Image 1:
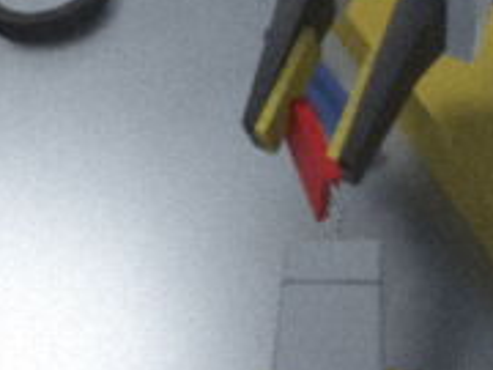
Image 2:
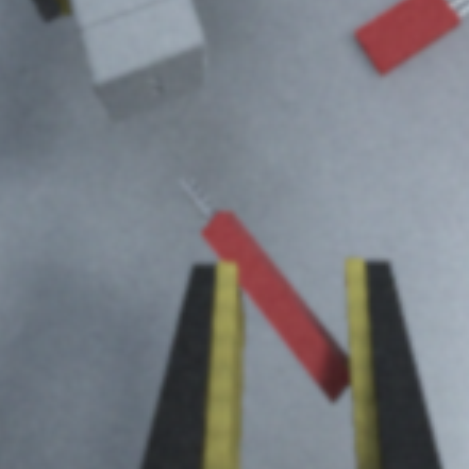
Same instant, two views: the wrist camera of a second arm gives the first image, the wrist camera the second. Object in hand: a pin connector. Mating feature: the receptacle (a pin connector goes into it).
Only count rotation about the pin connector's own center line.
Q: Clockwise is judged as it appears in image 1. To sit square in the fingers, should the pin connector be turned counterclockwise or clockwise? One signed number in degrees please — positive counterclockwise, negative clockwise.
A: 2
